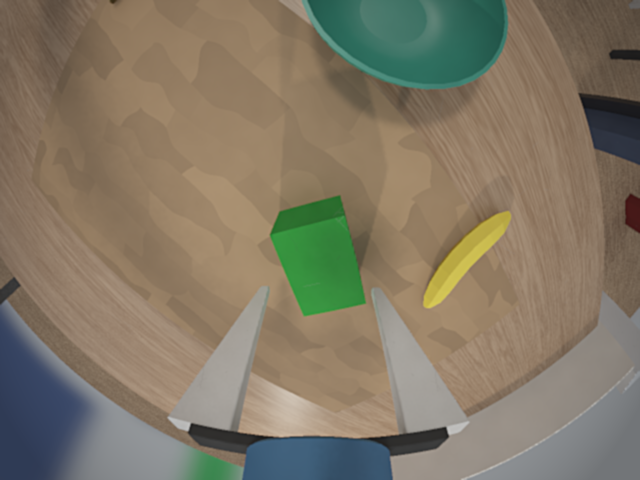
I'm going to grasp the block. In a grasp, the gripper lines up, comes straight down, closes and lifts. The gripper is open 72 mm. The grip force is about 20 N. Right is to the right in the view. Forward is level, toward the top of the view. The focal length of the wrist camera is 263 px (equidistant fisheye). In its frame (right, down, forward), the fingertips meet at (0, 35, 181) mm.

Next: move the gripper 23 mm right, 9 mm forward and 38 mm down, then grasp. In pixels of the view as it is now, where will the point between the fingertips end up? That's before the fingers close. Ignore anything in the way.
(349, 252)

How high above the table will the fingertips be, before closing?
18 mm

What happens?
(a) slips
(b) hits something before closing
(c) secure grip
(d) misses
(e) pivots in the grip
b

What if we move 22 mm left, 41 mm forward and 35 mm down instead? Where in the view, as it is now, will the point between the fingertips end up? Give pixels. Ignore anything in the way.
(290, 216)

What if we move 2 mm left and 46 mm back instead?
(318, 334)

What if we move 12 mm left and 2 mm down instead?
(303, 288)
